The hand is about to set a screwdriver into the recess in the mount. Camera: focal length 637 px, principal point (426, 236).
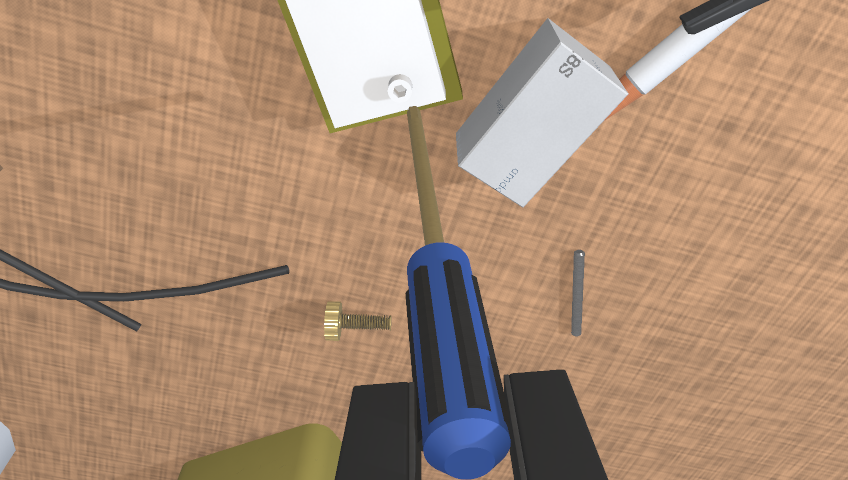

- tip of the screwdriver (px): (413, 111)
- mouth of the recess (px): (399, 91)
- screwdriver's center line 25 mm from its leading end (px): (418, 144)
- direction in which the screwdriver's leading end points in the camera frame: [-0.08, -0.56, 0.83]
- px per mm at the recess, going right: 2.8
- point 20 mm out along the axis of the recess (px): (397, 113)
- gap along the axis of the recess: 23 mm
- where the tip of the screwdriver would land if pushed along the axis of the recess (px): (415, 86)
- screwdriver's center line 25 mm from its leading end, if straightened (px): (411, 144)

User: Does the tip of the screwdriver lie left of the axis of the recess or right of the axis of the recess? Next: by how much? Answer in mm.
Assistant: 5 mm right

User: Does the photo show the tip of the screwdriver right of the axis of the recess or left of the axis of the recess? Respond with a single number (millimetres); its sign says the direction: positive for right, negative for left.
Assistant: 5

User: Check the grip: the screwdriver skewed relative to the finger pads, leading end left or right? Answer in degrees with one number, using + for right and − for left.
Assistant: -3.3

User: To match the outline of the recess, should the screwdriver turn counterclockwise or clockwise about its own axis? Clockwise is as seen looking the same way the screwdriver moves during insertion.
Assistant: counterclockwise

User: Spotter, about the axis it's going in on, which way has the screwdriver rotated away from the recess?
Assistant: Clockwise

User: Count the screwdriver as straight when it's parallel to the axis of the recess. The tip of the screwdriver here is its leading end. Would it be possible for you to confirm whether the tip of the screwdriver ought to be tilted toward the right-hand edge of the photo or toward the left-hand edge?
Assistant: It ought to be tilted toward the right-hand edge.

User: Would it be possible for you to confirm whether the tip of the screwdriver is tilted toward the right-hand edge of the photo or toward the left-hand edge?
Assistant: It is tilted toward the left-hand edge.

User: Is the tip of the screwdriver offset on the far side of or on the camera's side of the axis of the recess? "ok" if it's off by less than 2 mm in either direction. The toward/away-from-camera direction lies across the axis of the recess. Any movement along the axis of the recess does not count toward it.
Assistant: camera's side

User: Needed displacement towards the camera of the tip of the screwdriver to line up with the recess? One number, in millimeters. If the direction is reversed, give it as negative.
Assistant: -2
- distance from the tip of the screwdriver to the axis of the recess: 6 mm
